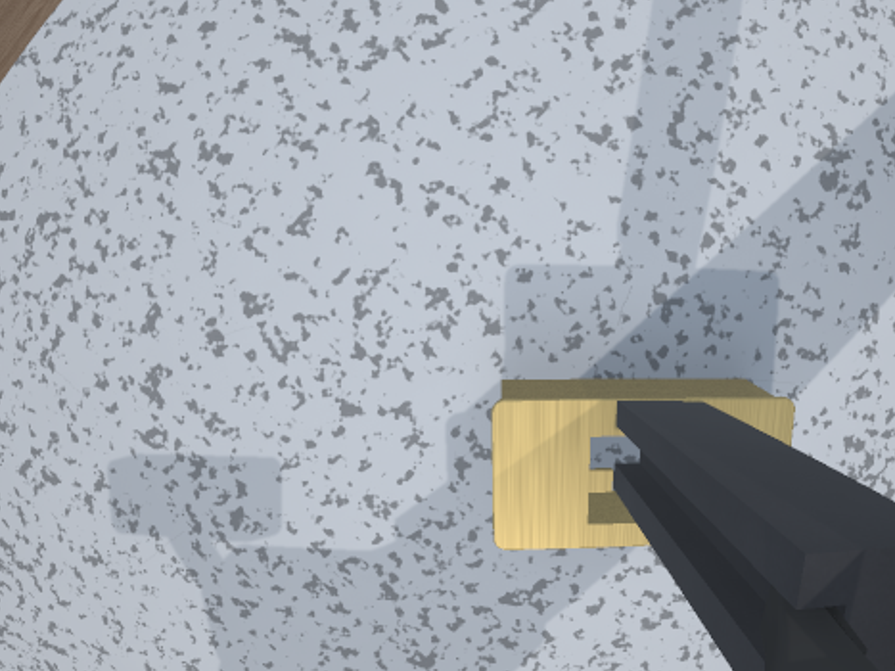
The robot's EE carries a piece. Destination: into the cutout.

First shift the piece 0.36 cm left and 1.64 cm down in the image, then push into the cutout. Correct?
Not yet. Swing the piece's back end 5° down in the image, pivoting on its tip. Then make that move, and push it straight in.
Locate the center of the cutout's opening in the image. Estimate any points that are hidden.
[635, 480]
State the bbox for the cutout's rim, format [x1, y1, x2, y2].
[587, 435, 682, 524]
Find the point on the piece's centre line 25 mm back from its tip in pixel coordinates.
[682, 465]
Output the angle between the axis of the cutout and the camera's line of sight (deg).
24
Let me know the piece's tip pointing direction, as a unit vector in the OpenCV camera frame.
[-0.05, -0.18, 0.98]
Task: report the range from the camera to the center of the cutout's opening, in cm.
21.6 cm
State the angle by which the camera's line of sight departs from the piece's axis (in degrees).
20
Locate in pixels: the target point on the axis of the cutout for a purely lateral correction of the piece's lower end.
[643, 495]
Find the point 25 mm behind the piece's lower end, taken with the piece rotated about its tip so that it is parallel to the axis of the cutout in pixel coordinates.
[680, 473]
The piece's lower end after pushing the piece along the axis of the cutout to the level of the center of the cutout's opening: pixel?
[648, 432]
